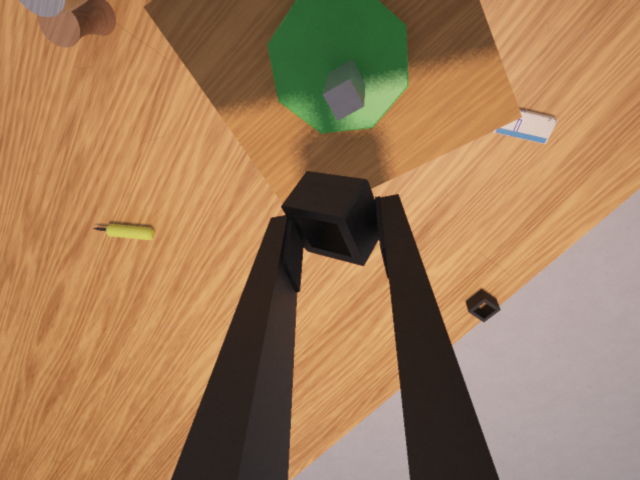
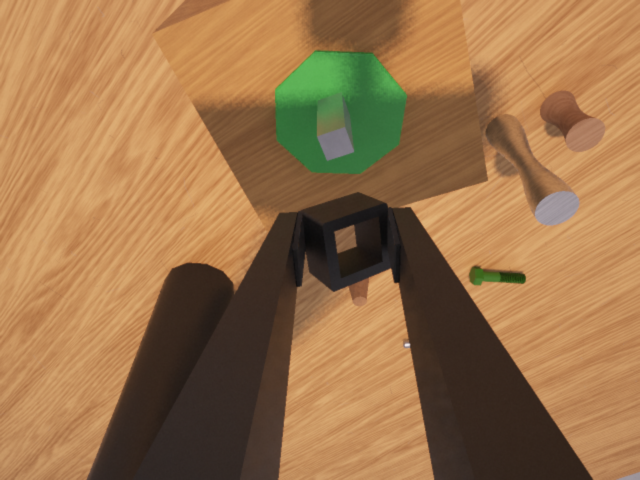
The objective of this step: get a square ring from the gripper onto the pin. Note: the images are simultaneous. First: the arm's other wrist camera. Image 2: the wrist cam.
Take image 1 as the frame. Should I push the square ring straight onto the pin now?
Not yet. Swing the square ring's back end 22.2 degrees to the right and 26.6 degrees toward the viewer, pivoting on its leading end. Roll it 16.8 degrees anticlockwise, as seen from its back end. Shift the square ring 4.5 mm to the left and 7.3 mm toward the viewer. Then push it straight on.
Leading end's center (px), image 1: (346, 200)
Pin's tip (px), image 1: (343, 100)
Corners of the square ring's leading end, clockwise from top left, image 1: (305, 169), (368, 178), (386, 229), (328, 217)
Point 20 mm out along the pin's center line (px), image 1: (341, 116)
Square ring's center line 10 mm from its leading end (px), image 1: (329, 227)
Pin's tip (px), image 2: (335, 144)
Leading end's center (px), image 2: (334, 232)
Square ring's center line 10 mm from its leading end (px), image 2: (353, 243)
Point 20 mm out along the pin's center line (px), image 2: (337, 169)
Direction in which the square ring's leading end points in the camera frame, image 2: [-0.49, -0.30, 0.82]
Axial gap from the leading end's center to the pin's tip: 67.4 mm
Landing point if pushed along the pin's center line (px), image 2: (330, 125)
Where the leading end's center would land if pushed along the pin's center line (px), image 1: (352, 120)

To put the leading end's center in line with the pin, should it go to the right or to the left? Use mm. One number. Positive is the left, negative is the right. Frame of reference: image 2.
-2.0

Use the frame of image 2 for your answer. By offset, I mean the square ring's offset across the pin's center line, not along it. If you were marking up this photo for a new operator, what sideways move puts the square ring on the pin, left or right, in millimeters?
Right, 2.0 mm

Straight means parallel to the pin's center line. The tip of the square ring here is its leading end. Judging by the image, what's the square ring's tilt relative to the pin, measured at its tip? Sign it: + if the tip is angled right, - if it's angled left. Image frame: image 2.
-29.3°
